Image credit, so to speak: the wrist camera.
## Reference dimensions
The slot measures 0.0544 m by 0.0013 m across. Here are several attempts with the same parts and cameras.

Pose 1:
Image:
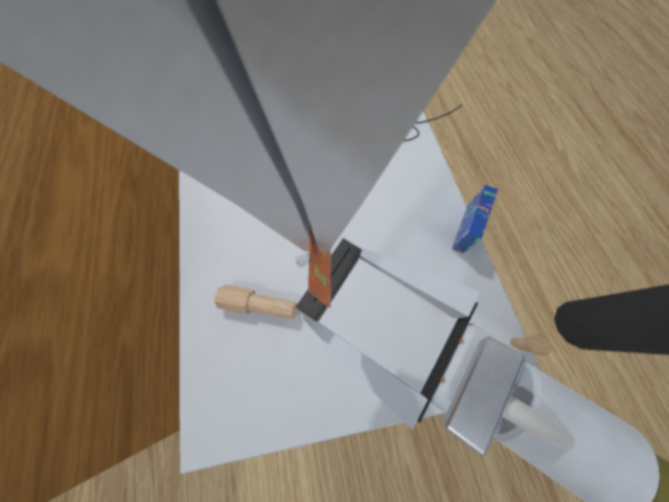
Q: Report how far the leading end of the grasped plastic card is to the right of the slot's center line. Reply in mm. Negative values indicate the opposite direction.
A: -1.5
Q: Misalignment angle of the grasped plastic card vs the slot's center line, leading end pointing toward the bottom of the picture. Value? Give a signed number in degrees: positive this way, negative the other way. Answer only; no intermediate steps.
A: 1
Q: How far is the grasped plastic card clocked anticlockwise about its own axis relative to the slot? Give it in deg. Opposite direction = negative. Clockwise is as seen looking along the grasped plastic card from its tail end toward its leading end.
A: 34
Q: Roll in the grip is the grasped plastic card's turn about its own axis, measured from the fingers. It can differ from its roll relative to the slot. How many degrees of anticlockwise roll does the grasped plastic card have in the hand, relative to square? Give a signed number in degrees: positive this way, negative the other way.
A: 0
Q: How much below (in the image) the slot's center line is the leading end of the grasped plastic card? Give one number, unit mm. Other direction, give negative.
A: 2.6
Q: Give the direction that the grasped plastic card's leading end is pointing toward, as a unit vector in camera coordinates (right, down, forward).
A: [0.08, 0.31, 0.95]

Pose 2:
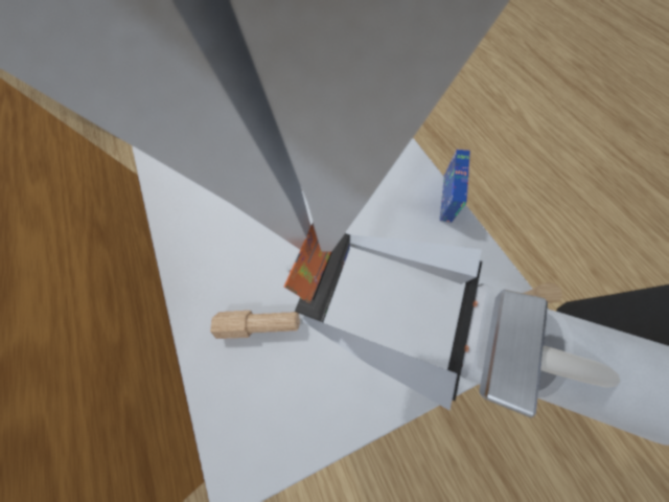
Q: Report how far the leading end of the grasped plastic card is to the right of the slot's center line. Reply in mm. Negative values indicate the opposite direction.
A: -1.1
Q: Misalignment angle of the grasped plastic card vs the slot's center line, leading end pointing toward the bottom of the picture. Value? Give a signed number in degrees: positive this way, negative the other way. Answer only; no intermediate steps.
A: -2
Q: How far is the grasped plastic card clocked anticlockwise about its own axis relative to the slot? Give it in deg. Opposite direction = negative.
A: -2
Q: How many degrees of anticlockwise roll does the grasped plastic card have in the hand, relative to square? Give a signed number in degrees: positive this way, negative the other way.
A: -22
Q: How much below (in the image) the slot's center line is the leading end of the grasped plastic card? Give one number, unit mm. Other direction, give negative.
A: 3.2
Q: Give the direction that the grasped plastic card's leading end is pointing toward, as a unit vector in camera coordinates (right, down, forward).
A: [0.02, 0.28, 0.96]

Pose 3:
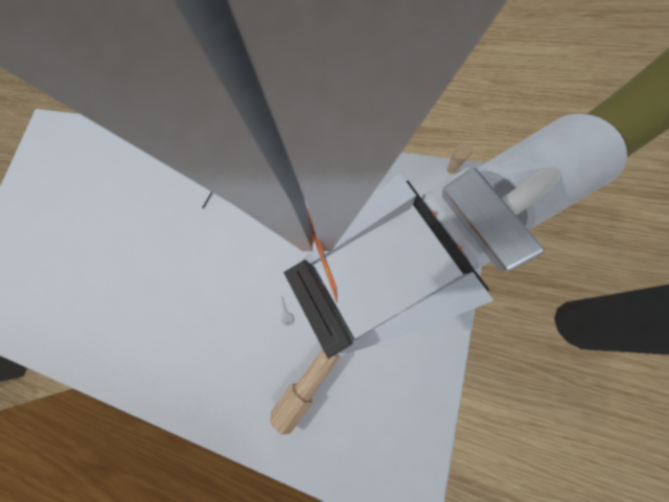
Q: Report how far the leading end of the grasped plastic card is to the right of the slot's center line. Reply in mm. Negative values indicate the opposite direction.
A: 8.6
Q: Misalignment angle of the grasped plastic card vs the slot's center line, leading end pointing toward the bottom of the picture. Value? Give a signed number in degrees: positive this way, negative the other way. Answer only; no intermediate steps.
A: 3
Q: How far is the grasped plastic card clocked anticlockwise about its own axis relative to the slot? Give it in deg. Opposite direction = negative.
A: -9
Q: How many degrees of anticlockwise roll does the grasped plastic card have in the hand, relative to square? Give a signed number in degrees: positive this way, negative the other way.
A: 20
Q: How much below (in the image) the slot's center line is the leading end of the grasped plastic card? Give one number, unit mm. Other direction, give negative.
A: -24.1
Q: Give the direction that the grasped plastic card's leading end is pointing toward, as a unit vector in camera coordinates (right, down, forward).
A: [0.02, 0.28, 0.96]

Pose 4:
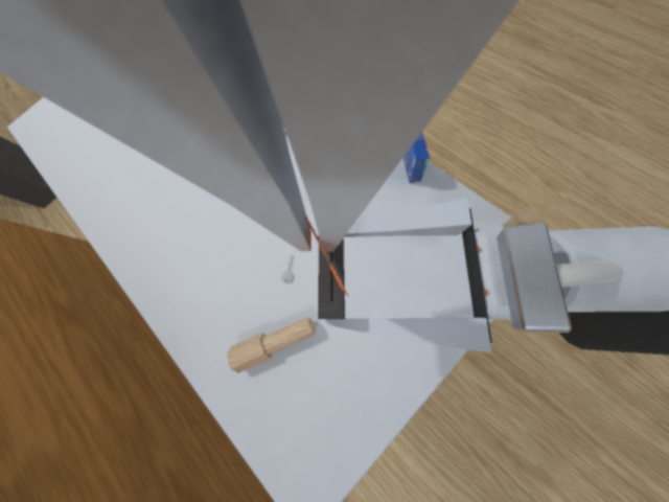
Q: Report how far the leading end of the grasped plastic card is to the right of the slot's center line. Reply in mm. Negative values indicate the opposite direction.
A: 0.2
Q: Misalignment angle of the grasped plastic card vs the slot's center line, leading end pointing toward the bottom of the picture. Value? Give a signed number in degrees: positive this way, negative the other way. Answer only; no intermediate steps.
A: -2
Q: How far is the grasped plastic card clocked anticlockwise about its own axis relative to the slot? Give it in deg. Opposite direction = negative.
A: 27
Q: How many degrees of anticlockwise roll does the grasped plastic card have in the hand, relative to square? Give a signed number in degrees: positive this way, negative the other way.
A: 27
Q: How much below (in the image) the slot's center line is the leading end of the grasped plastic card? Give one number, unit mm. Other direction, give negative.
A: 0.1
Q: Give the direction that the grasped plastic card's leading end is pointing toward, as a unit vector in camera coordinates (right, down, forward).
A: [0.08, 0.23, 0.97]
